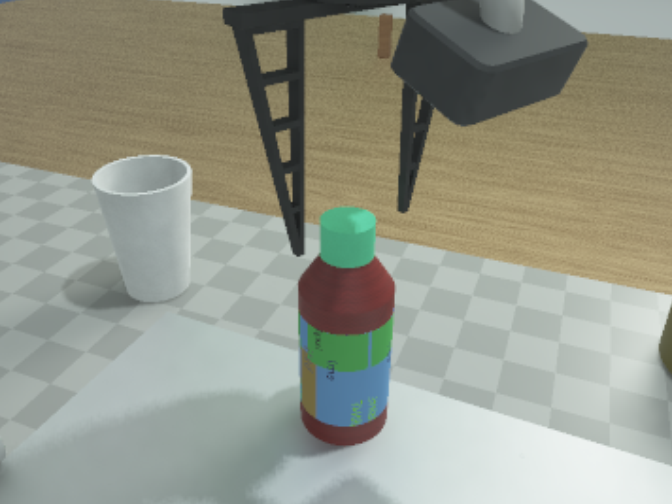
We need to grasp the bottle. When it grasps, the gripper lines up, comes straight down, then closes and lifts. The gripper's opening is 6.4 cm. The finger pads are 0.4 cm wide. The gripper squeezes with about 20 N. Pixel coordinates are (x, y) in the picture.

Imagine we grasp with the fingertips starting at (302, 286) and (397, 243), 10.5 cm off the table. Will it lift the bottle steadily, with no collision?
Yes.
